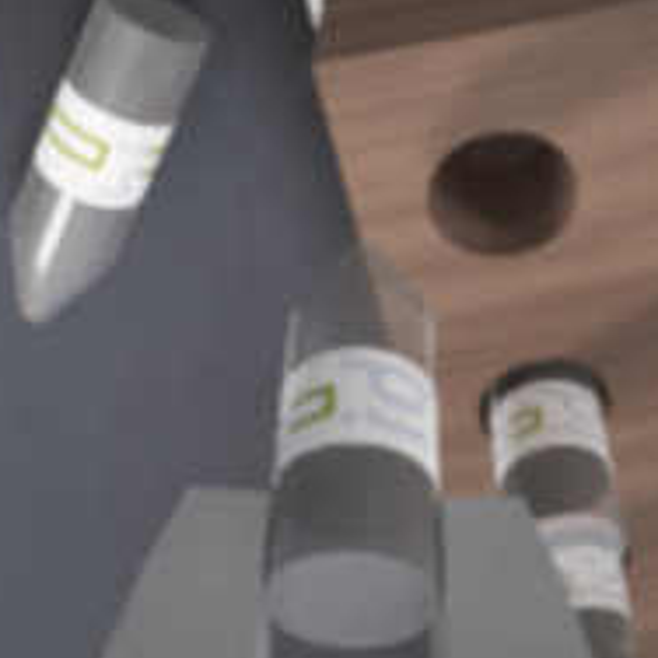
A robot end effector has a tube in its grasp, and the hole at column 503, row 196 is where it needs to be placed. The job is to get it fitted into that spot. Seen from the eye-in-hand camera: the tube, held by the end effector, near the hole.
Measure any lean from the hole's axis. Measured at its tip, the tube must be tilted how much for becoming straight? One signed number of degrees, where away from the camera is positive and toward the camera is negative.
+2°
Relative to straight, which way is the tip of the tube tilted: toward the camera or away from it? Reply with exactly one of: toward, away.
toward
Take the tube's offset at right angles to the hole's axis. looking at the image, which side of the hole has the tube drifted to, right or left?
left
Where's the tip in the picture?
(363,252)
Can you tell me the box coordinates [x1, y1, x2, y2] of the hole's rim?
[426, 130, 579, 257]
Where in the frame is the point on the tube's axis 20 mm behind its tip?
(359,387)
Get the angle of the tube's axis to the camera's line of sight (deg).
39
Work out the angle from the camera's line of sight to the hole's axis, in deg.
34
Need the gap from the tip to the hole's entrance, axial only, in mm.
9.7
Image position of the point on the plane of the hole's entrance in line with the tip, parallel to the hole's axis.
(364,200)
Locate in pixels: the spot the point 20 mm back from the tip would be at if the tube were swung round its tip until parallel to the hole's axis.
(360,381)
